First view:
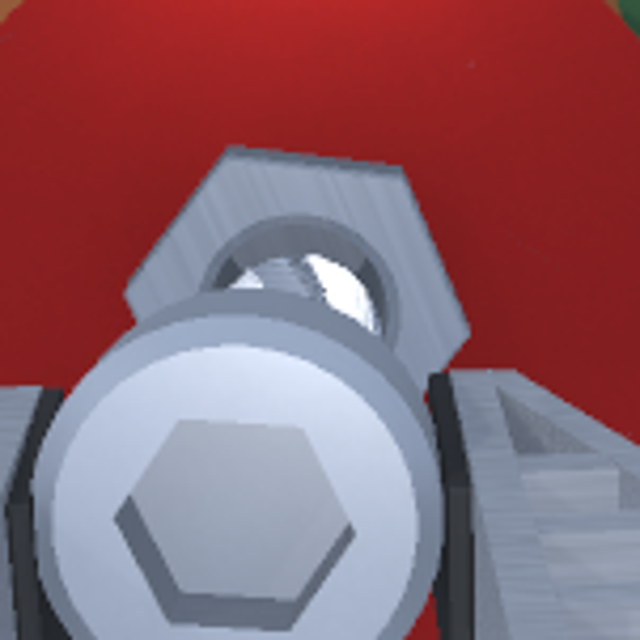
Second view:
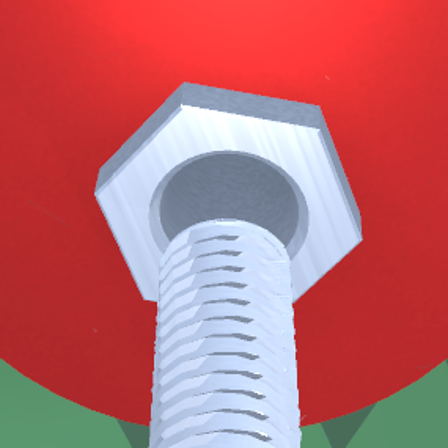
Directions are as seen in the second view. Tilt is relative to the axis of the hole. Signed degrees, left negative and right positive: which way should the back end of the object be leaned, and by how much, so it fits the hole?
-2°
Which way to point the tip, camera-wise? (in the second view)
Away from the camera.
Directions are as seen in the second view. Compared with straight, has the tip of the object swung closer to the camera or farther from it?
closer
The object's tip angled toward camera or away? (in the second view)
toward
